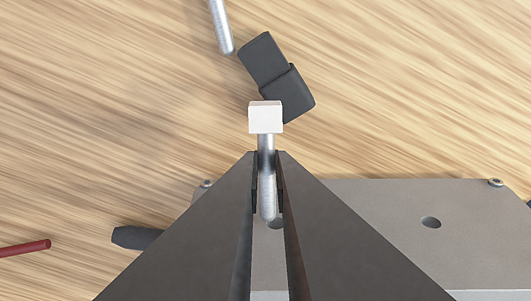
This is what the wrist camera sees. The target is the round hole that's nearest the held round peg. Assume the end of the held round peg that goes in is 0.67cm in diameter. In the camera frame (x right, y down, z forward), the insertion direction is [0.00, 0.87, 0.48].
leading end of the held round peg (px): (267, 221)
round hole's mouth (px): (275, 222)
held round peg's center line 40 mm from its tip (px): (265, 122)
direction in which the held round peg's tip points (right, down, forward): [0.02, 0.96, 0.28]
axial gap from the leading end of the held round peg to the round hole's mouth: 2 mm
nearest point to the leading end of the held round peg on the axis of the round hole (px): (275, 219)
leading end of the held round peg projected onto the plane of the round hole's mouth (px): (267, 224)
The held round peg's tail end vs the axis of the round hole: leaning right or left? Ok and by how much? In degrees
left, 1.5°
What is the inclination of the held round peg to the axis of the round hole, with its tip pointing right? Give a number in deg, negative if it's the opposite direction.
1.5
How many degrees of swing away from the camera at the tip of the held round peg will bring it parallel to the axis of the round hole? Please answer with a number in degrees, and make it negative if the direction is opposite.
12.6
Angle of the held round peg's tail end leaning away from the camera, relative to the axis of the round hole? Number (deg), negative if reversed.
12.6
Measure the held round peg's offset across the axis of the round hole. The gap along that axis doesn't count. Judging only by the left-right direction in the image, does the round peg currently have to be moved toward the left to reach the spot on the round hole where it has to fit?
No
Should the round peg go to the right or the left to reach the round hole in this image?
The right
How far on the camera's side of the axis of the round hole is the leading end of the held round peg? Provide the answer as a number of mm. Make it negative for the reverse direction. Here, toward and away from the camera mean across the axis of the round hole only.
1
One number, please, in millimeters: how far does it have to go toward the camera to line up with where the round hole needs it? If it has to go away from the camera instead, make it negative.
-1 mm
